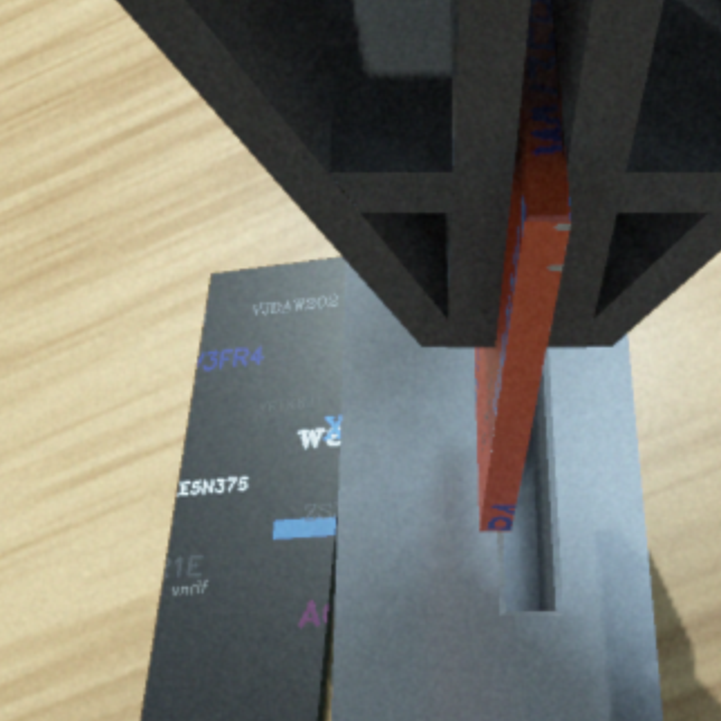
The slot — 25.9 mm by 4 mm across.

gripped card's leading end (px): (489, 380)
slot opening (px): (525, 463)
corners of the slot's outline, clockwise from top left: (496, 332), (541, 332), (556, 609), (506, 609)
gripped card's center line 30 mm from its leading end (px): (532, 60)
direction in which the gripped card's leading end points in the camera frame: [-0.02, 0.50, 0.87]
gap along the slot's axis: 16.9 mm
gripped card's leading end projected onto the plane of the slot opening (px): (479, 486)

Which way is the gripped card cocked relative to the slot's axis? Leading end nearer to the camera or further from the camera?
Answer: nearer

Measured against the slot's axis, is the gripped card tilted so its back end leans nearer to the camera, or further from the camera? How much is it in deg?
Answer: further, 2°

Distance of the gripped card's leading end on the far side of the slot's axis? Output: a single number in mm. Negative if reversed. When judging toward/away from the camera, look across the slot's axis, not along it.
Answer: -2.7

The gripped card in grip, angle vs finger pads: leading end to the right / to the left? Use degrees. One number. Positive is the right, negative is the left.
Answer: -1

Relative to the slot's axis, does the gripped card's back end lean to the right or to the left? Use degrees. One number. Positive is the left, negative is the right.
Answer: -1
